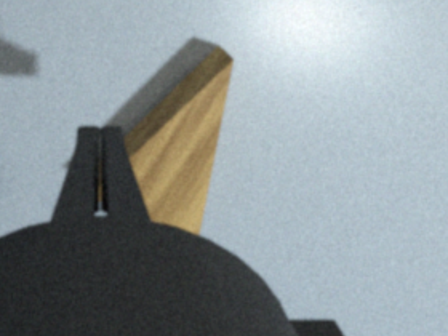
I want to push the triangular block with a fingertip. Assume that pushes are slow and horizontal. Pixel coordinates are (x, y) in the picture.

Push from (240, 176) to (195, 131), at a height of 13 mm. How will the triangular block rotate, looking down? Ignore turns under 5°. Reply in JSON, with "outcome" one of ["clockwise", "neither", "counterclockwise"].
{"outcome": "counterclockwise"}
